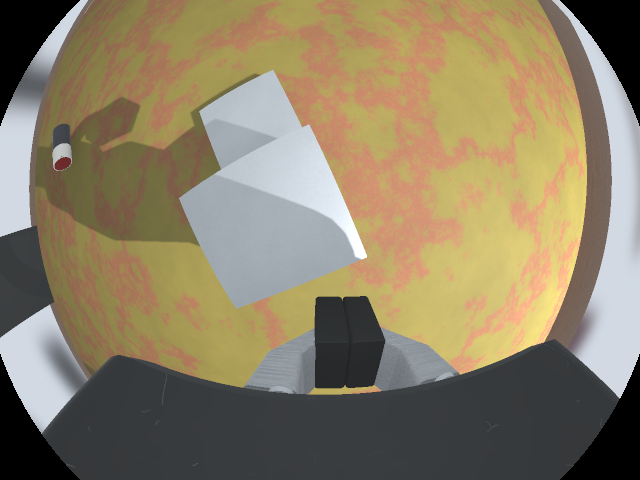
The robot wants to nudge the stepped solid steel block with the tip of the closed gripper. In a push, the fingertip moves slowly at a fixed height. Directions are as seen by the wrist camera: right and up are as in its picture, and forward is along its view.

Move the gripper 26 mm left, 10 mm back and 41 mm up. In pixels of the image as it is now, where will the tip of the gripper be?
(276, 227)

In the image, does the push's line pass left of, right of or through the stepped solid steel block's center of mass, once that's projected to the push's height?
Through it

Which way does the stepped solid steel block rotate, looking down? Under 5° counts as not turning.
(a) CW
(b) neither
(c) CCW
b

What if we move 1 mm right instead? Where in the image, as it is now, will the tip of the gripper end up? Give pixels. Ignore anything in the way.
(342, 319)

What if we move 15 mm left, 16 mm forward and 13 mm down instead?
(310, 331)
